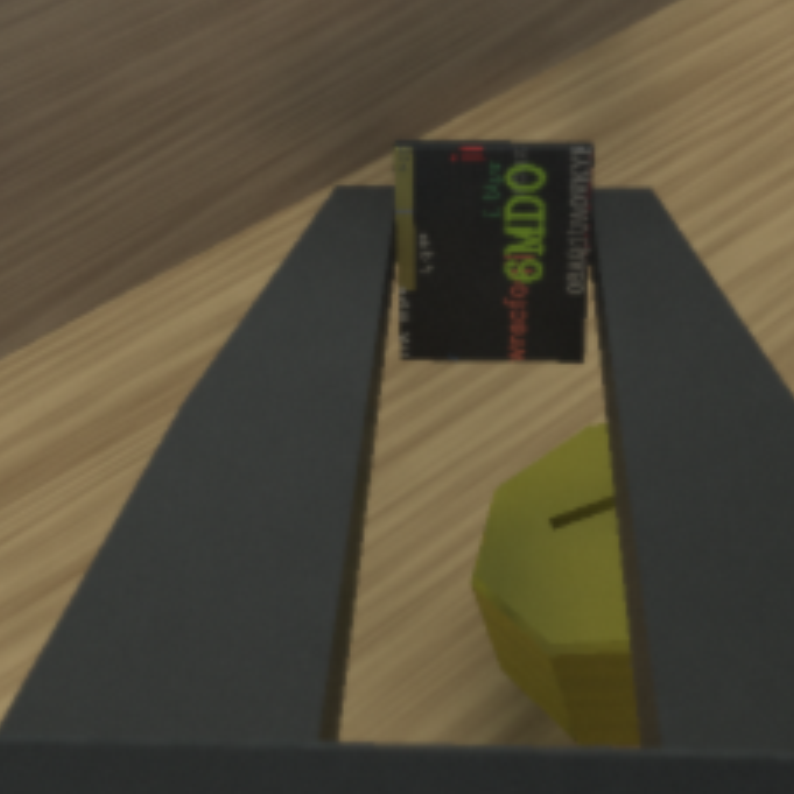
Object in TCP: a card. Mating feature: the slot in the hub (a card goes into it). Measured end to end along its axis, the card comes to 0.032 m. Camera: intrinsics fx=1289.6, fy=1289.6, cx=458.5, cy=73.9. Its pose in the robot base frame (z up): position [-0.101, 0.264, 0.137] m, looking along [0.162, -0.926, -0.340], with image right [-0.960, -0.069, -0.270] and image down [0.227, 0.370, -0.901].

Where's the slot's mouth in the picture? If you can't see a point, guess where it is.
(633, 494)

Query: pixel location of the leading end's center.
(492, 357)

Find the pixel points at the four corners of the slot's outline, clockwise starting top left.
(548, 518), (711, 459), (718, 470), (552, 530)

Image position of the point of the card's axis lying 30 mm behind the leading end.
(493, 158)

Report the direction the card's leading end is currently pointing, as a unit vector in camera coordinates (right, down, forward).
[0.01, 0.90, 0.44]

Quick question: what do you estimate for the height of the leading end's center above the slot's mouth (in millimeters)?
29 mm

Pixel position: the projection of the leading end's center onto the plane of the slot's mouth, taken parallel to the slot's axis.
(546, 528)

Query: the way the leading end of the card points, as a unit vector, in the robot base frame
[0.27, -0.07, -0.96]

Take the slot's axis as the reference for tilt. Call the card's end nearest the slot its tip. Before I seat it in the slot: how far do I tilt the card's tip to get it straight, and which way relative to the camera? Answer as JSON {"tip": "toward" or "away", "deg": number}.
{"tip": "toward", "deg": 7.1}

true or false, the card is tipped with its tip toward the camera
false

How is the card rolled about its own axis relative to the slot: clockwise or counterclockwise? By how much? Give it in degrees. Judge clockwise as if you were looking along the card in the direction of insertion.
clockwise, 12.8 deg

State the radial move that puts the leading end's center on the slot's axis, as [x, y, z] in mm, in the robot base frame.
[-12.5, -3.7, 0.0]

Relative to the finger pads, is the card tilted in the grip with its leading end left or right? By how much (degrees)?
0.0 deg

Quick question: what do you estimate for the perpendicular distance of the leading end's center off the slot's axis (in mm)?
13 mm
